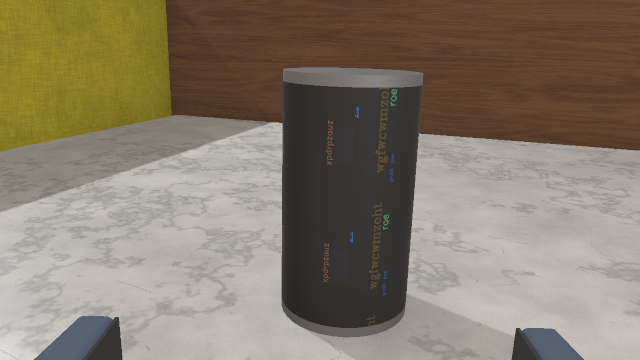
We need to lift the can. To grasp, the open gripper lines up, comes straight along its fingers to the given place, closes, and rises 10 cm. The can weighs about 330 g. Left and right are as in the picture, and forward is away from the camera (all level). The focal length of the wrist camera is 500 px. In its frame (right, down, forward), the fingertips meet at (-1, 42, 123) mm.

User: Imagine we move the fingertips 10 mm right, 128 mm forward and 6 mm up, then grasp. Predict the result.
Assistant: It's held firmly, and lifts cleanly.

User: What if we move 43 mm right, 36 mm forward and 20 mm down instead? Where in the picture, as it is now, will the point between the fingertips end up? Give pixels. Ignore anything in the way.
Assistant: (447, 342)

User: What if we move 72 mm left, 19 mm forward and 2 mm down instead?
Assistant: (64, 309)

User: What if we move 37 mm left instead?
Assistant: (163, 346)

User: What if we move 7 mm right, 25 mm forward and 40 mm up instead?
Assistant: (346, 169)

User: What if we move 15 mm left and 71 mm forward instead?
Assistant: (278, 240)
